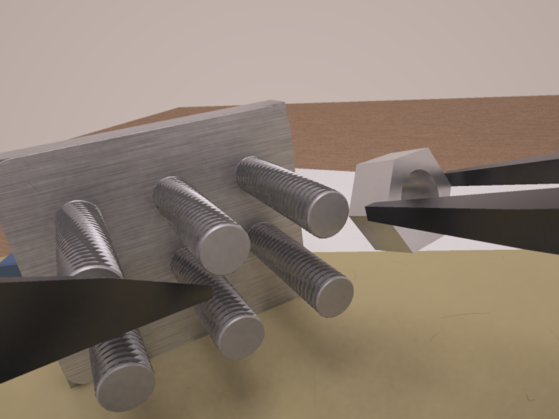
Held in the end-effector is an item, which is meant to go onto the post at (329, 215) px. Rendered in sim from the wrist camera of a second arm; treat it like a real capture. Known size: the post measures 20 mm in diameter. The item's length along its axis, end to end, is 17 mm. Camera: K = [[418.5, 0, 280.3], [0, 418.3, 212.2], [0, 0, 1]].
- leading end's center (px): (382, 200)
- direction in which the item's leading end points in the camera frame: [-0.57, 0.01, 0.82]
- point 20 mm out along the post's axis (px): (362, 232)
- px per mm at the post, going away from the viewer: 2.0
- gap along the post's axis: 11.7 mm
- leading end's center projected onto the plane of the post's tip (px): (362, 192)
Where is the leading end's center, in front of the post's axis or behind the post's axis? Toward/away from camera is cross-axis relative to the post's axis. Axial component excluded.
behind
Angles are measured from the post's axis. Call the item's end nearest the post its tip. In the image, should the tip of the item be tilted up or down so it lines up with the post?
up
